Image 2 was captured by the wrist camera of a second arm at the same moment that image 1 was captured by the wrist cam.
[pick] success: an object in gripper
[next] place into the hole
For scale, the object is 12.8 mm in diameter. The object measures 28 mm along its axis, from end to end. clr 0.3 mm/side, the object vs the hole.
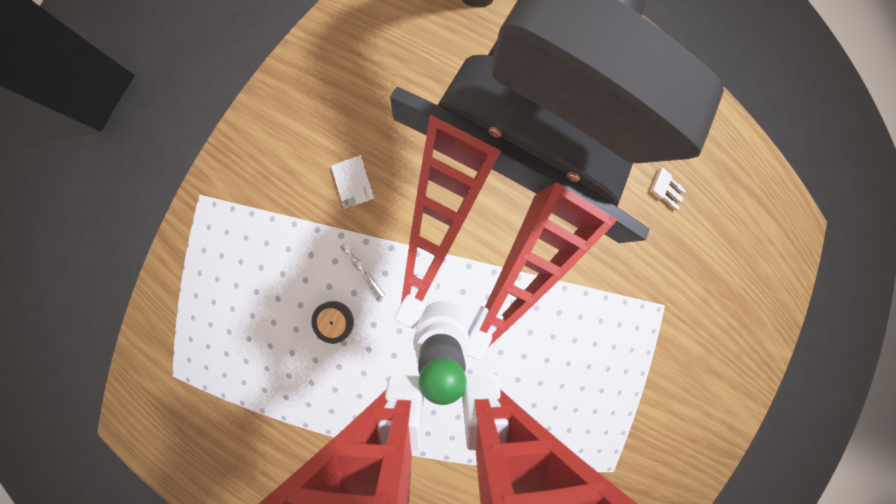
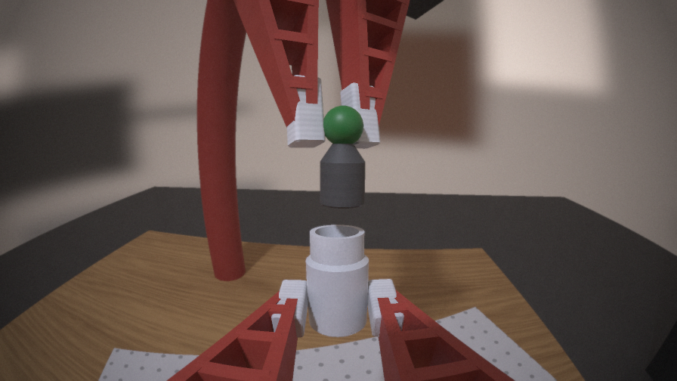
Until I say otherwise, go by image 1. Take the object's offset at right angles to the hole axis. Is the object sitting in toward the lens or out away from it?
in
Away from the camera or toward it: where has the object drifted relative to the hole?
Toward it
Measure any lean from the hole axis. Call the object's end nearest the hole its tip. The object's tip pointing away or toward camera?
away
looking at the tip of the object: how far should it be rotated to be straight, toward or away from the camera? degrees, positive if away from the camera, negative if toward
-3°
